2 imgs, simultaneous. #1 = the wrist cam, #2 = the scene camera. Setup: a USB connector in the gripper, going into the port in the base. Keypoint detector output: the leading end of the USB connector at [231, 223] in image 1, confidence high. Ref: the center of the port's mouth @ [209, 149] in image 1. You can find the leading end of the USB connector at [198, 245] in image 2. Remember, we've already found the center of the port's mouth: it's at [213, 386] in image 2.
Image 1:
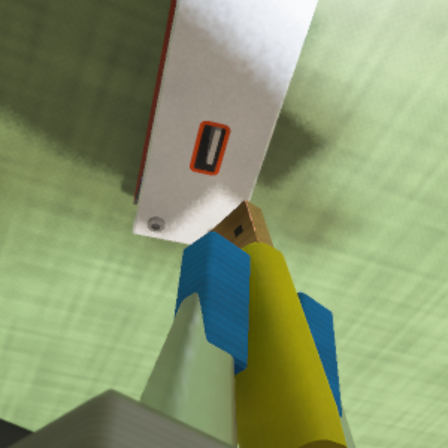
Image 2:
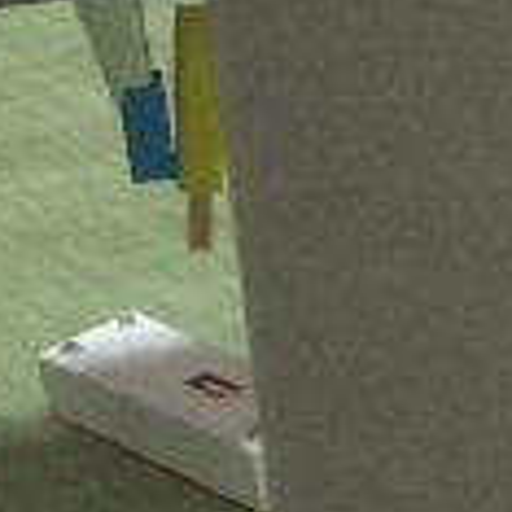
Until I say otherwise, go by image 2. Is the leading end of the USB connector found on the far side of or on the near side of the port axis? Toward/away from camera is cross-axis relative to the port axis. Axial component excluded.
far side
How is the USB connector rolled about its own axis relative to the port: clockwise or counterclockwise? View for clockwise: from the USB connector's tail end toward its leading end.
clockwise
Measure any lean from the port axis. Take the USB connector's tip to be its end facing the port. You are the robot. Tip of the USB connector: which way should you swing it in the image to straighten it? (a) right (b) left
a
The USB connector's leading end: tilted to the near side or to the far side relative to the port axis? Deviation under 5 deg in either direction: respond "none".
near side
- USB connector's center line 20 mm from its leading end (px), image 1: [254, 306]
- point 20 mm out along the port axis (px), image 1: [203, 205]
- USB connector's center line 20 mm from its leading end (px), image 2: [198, 146]
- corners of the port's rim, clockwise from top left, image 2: [186, 383], [205, 374], [241, 389], [221, 398]
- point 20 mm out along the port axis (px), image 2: [196, 296]
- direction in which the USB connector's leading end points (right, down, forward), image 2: [-0.03, 0.92, 0.39]
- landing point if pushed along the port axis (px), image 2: [222, 372]
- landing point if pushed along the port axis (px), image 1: [235, 139]
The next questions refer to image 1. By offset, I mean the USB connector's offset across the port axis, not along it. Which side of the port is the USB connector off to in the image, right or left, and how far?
Right, 5.7 mm
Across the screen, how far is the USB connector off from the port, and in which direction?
5.7 mm to the right
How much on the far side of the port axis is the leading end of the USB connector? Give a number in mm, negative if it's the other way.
-3.1
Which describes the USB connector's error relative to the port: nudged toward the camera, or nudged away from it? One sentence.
It's nudged toward the camera.
